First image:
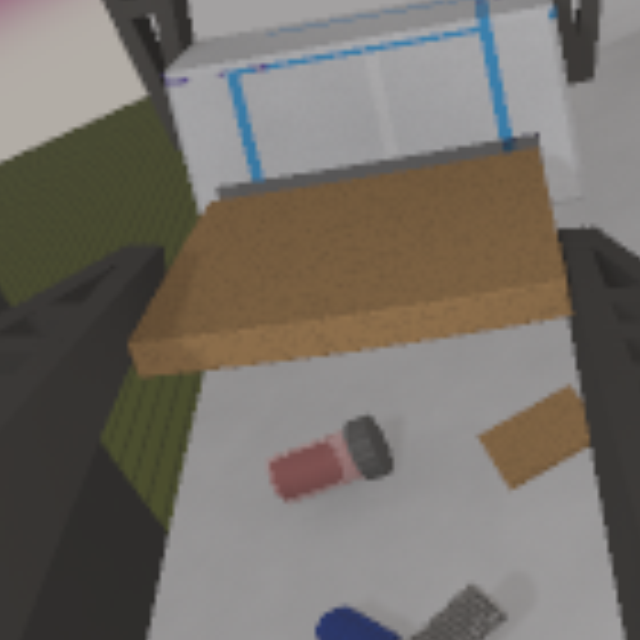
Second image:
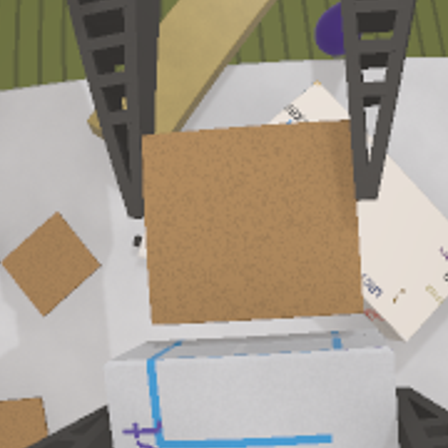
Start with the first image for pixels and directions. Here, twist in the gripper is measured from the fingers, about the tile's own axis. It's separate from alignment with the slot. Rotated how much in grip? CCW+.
+7°

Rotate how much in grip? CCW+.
-7°
